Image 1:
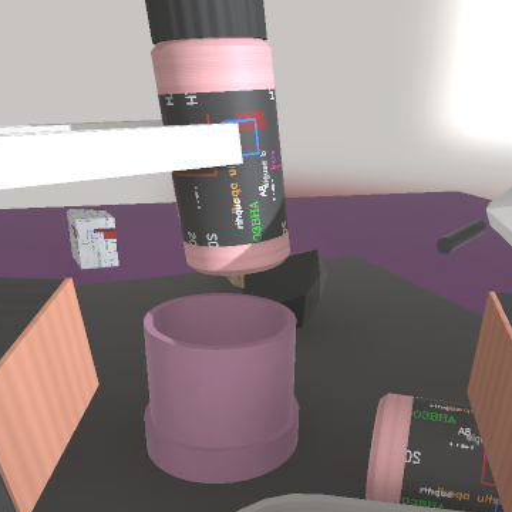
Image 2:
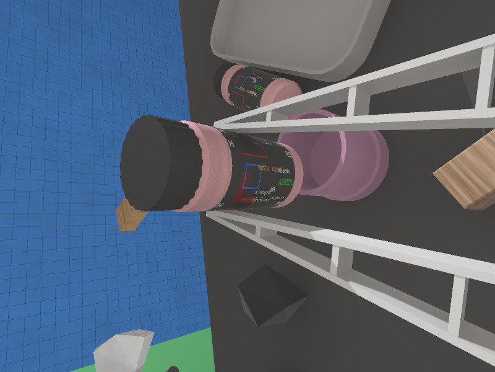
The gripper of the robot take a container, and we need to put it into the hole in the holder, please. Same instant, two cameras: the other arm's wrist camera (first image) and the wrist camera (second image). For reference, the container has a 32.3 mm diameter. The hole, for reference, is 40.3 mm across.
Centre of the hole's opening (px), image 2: (306, 151)
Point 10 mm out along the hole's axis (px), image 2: (294, 149)
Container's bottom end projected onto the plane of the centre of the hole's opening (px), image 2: (294, 177)
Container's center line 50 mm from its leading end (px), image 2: (201, 168)
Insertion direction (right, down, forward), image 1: [-0.08, 0.91, 0.41]
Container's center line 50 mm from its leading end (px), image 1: (217, 90)
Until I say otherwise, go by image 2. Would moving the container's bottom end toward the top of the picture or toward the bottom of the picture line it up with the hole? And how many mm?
Up, 14.5 mm
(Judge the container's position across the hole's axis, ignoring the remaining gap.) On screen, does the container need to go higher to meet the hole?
Yes
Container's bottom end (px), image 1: (240, 261)
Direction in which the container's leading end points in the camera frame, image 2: [0.66, 0.03, 0.75]
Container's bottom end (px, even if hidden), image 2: (277, 175)
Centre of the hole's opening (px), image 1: (222, 318)
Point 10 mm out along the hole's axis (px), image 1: (221, 286)
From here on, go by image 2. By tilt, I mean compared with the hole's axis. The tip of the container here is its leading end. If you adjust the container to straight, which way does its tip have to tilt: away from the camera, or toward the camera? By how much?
Toward the camera, 6.9 degrees
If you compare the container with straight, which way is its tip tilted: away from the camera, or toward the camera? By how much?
Away from the camera, 6.9 degrees
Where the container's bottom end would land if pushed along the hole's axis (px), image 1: (240, 301)
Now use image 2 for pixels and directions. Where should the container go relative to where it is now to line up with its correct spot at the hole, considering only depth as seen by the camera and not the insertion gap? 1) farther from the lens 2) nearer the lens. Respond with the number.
2
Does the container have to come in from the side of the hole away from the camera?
Yes
